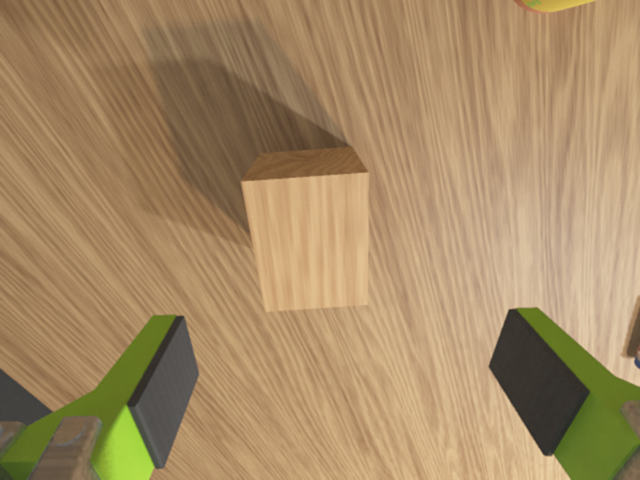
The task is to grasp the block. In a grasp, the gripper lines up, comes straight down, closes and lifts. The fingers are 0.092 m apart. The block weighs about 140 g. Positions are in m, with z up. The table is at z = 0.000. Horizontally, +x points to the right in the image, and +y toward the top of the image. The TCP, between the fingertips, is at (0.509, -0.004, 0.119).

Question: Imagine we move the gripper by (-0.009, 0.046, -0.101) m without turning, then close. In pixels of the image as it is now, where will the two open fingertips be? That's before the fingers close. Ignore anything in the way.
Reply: (224, 133) and (400, 132)

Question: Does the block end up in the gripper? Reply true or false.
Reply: false
